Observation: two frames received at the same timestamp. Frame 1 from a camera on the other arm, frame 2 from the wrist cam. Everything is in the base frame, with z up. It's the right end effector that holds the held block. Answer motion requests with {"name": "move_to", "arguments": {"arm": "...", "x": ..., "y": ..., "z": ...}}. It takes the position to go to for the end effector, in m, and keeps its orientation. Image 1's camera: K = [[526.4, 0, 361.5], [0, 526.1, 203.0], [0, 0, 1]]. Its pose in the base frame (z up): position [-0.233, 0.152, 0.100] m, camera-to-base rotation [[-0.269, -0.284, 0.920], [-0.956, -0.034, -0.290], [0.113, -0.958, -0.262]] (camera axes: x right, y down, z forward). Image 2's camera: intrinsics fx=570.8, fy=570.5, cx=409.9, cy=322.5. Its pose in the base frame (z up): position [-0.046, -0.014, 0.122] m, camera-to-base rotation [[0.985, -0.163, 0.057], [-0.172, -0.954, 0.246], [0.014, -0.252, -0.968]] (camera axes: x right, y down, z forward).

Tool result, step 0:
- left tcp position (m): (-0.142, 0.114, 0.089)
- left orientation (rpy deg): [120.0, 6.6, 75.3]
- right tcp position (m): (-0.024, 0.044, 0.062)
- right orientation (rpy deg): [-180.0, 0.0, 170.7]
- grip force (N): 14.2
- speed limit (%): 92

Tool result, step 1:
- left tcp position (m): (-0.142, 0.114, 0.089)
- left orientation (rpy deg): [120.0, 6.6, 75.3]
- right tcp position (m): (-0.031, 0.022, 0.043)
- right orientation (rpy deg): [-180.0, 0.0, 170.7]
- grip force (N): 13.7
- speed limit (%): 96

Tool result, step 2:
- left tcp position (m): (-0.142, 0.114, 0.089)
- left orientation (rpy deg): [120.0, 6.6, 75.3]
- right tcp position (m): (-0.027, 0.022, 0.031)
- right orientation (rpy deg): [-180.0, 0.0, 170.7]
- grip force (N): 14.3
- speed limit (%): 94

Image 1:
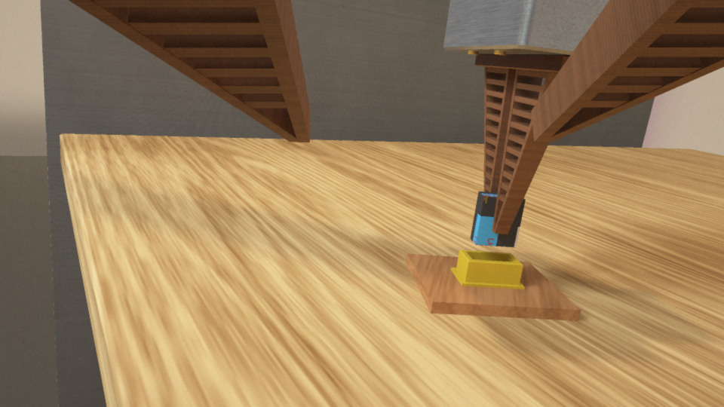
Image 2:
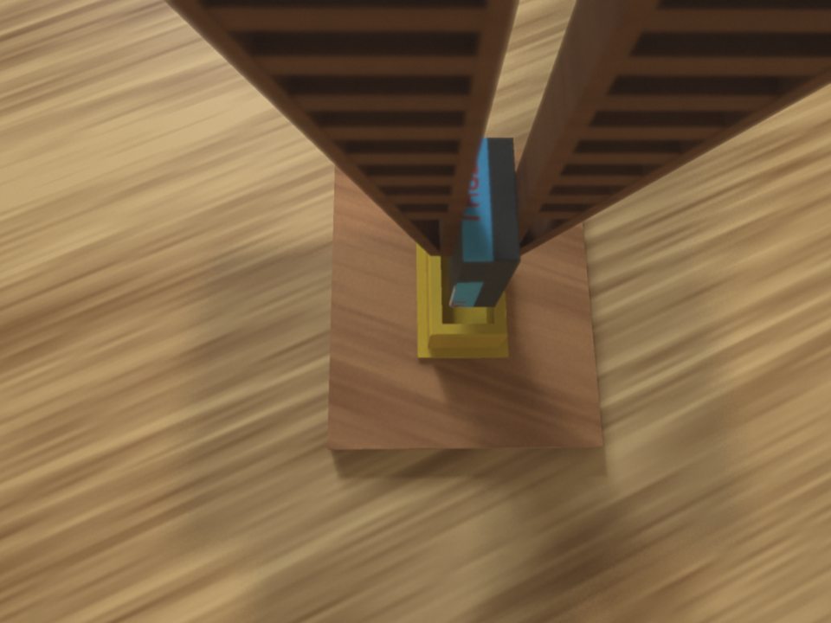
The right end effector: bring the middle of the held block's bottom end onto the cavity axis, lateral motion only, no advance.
{"name": "move_to", "arguments": {"arm": "right", "x": -0.027, "y": 0.022, "z": 0.031}}
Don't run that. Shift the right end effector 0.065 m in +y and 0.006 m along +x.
{"name": "move_to", "arguments": {"arm": "right", "x": -0.021, "y": 0.087, "z": 0.031}}
